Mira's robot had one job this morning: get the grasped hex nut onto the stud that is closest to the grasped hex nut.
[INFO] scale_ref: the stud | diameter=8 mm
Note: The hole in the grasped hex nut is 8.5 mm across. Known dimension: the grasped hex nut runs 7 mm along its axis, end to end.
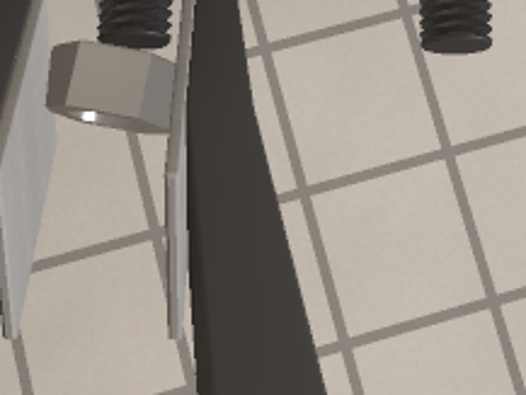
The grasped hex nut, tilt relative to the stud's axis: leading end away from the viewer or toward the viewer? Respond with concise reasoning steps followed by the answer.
If it were straight, the grasped hex nut would be seen about 78° from end-on
It's seen about 81° from end-on
Its tail end leans 81 - 78 = 3° away from the viewer, so its leading end points toward the viewer
So: toward

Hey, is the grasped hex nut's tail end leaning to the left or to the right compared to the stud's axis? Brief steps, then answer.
Leading end at (122, 56)
10 mm back along its center line: (101, 150)
If it were straight, that would be at (117, 151)
The difference has a component of 16.3 px to the left
At about 9.79 px/mm, that's 16.3 / 9.79 = 1.7 mm
Its tail end leans asin(1.7 / 10) = 10° that way, so its leading end points to the right
So: left
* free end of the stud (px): (134, 42)
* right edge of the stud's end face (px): (170, 43)
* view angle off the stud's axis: 77 degrees
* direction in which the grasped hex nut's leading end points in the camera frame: [0.18, -0.94, 0.28]
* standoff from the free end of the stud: 1.4 mm
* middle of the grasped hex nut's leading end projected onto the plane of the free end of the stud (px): (122, 44)
